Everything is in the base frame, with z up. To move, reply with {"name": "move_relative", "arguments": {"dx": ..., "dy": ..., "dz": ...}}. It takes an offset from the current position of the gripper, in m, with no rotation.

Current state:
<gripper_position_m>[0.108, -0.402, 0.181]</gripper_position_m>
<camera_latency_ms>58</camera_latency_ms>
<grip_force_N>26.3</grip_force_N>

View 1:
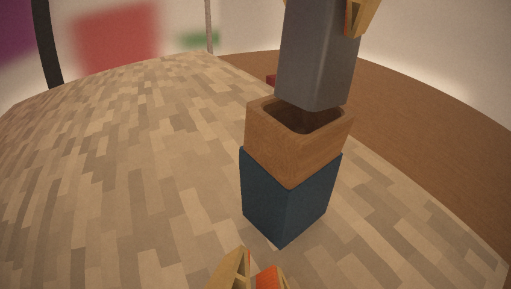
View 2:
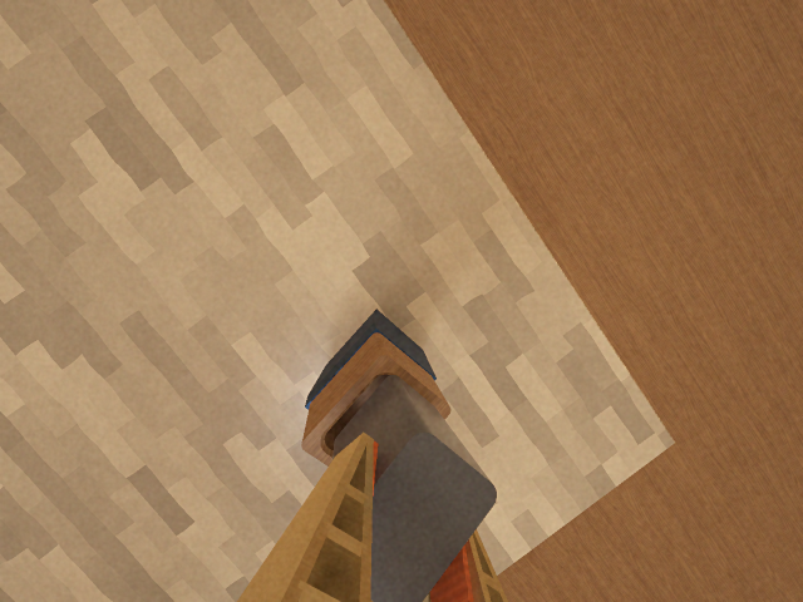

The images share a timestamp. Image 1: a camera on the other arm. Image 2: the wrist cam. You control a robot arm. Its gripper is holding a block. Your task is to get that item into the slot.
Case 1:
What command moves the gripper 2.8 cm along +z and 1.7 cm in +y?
{"name": "move_relative", "arguments": {"dx": 0.000, "dy": 0.017, "dz": 0.028}}
